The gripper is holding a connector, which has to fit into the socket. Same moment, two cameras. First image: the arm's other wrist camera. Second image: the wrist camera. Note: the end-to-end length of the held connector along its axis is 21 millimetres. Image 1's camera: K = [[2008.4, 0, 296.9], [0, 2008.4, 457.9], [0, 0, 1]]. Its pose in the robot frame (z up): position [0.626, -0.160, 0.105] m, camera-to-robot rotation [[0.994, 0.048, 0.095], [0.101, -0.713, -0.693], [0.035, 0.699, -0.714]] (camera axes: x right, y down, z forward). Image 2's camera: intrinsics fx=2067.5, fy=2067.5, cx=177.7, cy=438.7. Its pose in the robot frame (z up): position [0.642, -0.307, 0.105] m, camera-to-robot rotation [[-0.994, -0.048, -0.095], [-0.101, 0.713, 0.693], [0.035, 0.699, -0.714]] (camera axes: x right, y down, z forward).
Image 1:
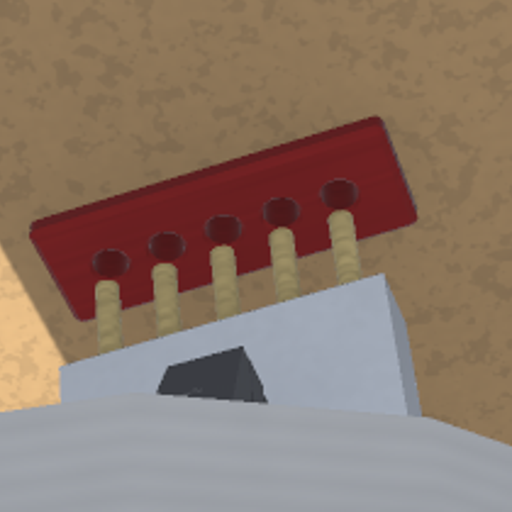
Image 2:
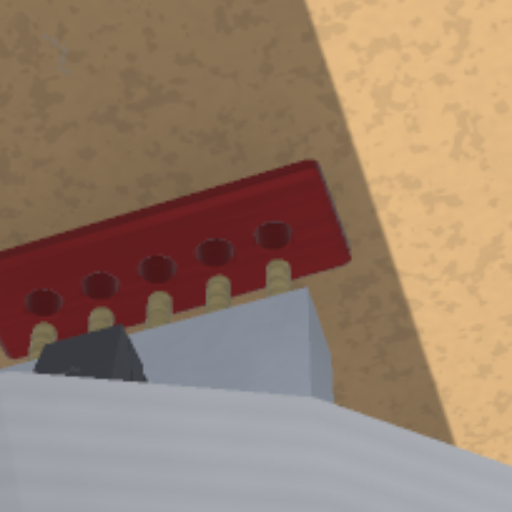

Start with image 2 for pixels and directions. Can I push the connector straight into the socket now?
Not yet. Swing the connector's rear end 4° right and 10° away from the camera, pivoting on its leading end. Then slide it straight in.
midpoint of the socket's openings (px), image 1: (223, 231)
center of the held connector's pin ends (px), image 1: (222, 253)
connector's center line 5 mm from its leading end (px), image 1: (229, 321)
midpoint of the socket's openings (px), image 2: (157, 272)
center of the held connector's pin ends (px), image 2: (160, 301)
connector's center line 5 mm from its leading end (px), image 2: (156, 348)
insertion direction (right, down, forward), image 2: [-0.03, -0.70, 0.71]
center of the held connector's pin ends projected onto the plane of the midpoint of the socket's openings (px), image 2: (158, 275)
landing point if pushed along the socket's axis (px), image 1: (222, 228)
